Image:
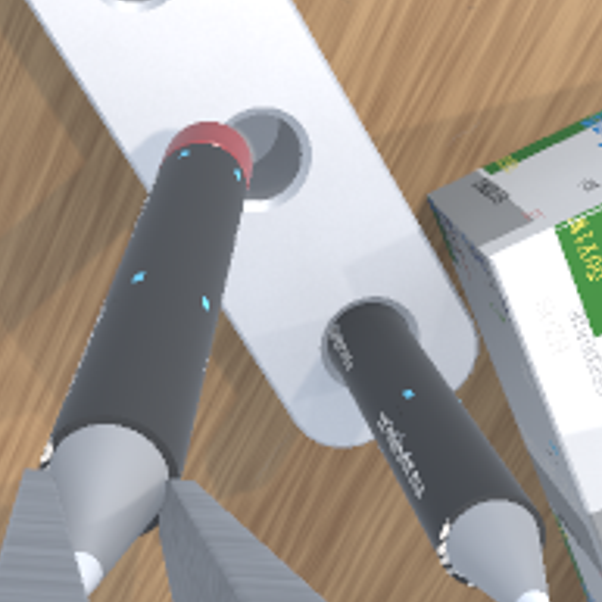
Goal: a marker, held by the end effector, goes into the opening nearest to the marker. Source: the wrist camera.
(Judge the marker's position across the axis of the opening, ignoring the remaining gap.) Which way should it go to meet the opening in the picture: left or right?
Right

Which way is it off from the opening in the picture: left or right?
Left

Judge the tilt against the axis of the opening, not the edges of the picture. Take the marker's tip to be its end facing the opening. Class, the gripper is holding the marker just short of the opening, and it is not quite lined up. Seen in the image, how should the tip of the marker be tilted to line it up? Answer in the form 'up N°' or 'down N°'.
down 4°

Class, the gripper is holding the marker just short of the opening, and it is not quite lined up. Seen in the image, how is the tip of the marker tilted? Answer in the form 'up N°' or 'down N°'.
up 4°

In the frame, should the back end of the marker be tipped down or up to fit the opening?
up

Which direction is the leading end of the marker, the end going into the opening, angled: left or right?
right

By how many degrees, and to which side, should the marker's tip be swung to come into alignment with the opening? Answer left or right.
11 degrees, left

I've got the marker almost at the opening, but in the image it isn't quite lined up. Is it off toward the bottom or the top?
top

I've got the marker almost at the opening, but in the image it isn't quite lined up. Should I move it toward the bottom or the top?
bottom

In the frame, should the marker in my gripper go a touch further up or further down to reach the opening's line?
down
